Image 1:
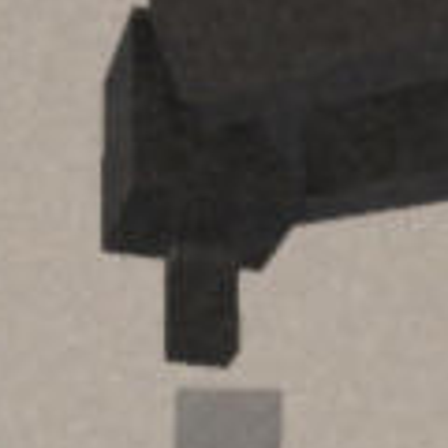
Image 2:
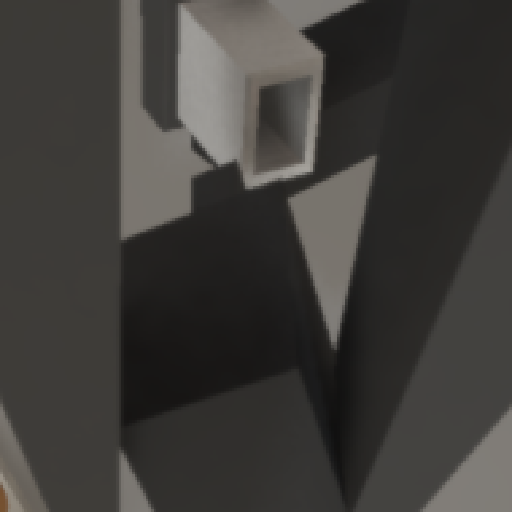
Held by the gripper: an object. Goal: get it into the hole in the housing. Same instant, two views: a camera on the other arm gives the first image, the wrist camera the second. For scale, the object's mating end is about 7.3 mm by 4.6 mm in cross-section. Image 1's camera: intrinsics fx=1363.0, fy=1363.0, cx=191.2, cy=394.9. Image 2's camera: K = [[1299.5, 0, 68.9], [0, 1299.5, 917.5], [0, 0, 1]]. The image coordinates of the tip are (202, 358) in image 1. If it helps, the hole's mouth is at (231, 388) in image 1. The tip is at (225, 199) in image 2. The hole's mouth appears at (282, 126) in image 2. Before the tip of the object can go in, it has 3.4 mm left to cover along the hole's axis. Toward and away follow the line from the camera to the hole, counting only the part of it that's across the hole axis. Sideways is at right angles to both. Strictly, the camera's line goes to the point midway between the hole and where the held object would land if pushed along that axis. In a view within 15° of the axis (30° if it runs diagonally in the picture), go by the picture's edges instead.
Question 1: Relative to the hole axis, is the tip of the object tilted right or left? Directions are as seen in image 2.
right
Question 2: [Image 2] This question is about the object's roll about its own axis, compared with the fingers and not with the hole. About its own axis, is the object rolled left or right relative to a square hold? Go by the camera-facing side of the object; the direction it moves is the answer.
left
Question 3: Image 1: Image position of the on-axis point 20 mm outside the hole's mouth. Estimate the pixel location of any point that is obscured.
(237, 196)
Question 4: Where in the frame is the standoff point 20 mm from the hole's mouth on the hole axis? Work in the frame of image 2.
(376, 228)
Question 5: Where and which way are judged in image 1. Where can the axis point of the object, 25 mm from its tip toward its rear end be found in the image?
(199, 162)
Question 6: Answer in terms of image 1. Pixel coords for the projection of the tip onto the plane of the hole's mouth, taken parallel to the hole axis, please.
(201, 389)
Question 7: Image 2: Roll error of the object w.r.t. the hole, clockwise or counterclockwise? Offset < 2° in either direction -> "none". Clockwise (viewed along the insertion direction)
counterclockwise
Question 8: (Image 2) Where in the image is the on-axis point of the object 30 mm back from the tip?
(236, 411)
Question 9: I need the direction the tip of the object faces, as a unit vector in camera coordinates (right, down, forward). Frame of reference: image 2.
[0.02, -0.88, 0.48]
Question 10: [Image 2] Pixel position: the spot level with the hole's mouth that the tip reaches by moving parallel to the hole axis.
(211, 183)
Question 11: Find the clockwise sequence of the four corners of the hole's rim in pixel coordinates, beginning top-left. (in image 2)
(259, 87), (312, 74), (303, 163), (253, 176)
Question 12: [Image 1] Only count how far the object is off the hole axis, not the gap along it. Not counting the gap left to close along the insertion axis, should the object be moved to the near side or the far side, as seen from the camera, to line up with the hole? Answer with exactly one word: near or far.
near
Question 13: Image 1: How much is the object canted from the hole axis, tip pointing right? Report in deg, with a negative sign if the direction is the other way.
3
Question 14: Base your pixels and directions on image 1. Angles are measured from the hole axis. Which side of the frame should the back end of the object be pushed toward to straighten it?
Right
